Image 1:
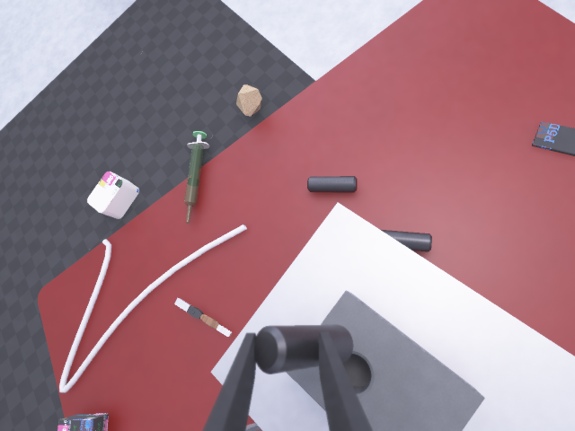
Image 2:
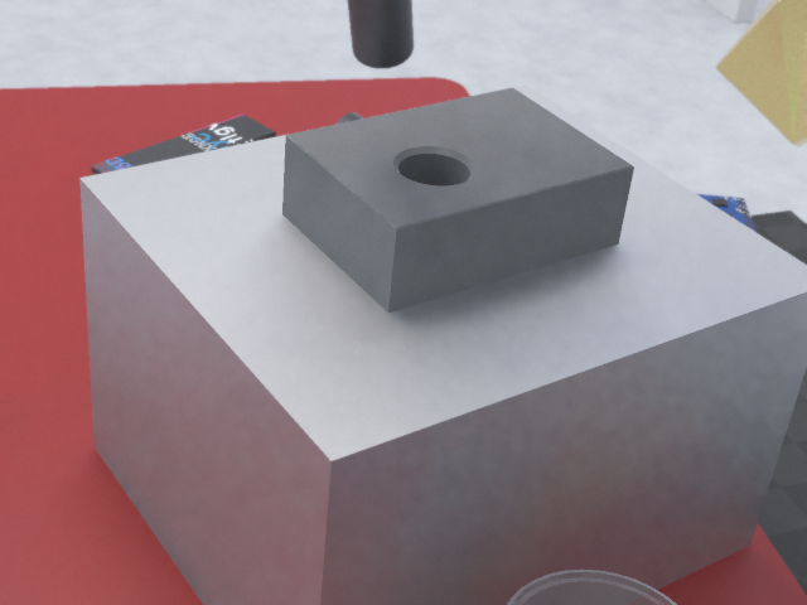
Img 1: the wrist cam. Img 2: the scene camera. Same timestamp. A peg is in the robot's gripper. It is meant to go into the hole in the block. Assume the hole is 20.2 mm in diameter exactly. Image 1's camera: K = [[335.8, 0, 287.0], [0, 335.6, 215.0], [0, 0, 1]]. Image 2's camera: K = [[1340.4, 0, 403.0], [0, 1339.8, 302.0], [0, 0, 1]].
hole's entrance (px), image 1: (351, 373)
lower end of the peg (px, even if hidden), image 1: (339, 343)
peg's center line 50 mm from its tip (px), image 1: (265, 349)
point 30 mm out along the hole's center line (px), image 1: (343, 384)
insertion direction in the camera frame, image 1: [0.31, 0.28, 0.91]
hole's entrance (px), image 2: (434, 165)
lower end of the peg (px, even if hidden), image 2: (383, 51)
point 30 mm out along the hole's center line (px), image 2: (446, 66)
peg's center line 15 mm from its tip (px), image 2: (380, 10)
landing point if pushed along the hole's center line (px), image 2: (374, 153)
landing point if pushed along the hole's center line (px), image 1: (349, 339)
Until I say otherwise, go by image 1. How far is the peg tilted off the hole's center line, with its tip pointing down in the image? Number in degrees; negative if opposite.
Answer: 0
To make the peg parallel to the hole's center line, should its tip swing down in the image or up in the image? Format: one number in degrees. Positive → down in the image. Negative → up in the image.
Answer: 0
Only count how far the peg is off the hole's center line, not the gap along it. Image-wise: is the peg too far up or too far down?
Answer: Too far up
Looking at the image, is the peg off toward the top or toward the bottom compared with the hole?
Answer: It's off toward the top of the image.
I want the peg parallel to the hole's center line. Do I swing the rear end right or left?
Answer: right
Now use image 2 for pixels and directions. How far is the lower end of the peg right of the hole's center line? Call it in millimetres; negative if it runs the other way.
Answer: -17.0
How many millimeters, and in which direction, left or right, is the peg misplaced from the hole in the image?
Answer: 17.0 mm, left
